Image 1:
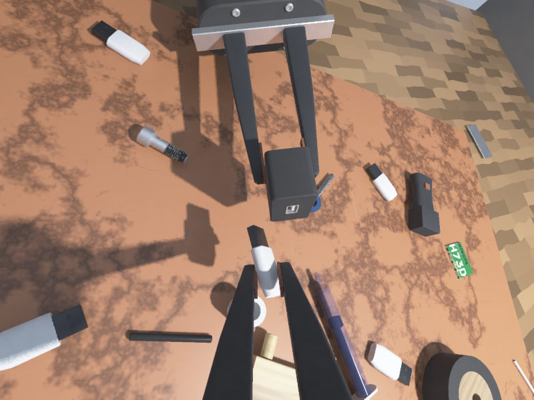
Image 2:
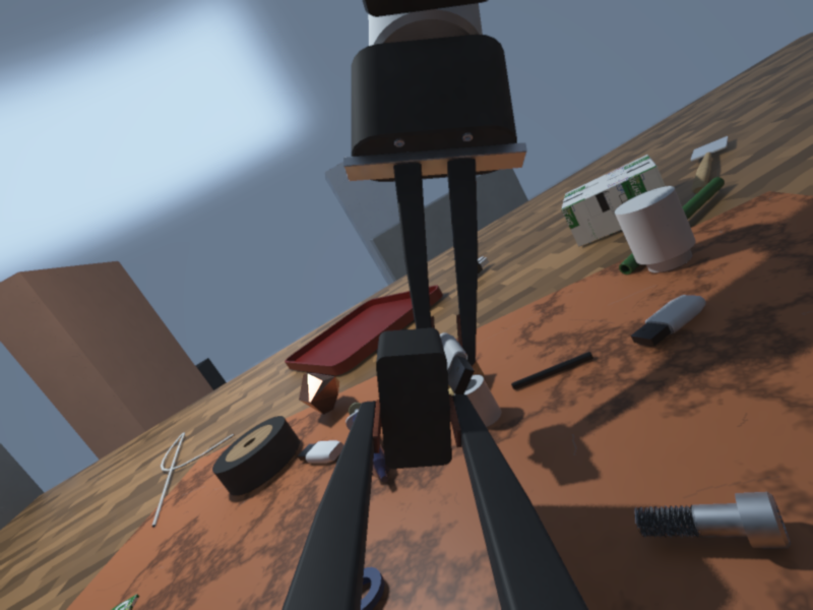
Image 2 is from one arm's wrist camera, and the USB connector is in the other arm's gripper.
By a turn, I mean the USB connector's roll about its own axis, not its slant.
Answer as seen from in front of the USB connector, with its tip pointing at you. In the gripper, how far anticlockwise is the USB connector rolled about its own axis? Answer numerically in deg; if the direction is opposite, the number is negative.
-25
